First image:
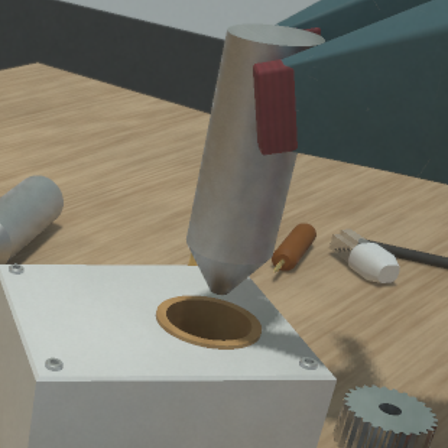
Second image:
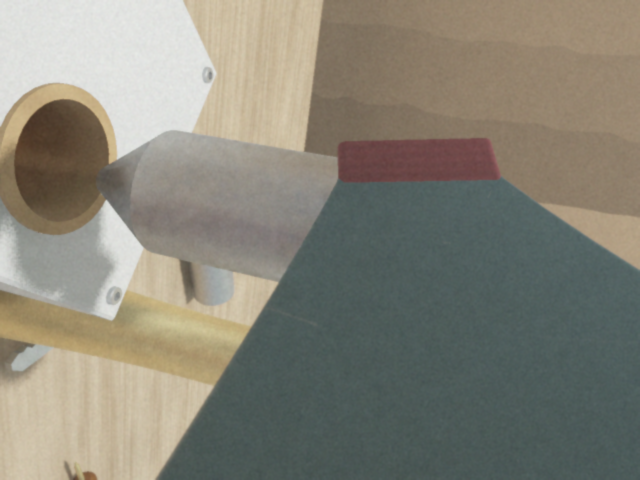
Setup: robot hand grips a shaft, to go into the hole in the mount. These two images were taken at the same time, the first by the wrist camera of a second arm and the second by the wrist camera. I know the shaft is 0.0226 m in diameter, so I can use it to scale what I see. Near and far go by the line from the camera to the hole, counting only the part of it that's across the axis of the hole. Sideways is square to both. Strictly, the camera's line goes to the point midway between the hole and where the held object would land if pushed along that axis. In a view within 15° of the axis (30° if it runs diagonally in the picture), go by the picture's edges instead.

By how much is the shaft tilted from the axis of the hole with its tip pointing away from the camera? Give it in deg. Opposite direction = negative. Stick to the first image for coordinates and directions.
0.2
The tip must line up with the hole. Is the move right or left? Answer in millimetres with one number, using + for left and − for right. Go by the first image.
1
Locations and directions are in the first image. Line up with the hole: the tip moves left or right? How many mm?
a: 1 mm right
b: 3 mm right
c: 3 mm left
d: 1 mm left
d
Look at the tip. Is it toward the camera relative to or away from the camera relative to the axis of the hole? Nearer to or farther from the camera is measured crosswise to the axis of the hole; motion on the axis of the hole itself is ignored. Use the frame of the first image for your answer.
Away
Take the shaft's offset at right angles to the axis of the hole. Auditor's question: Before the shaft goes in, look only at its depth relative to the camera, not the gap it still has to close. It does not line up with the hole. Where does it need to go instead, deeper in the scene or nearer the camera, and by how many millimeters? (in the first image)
Nearer the camera, 2 mm
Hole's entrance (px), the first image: (208, 319)
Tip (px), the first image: (219, 291)
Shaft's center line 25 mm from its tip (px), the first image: (237, 206)
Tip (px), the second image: (105, 179)
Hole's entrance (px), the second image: (67, 162)
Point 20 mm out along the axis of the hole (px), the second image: (161, 180)
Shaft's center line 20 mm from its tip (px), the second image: (201, 199)
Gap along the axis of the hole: 8 mm
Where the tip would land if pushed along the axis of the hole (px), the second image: (66, 172)
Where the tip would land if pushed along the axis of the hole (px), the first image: (213, 317)
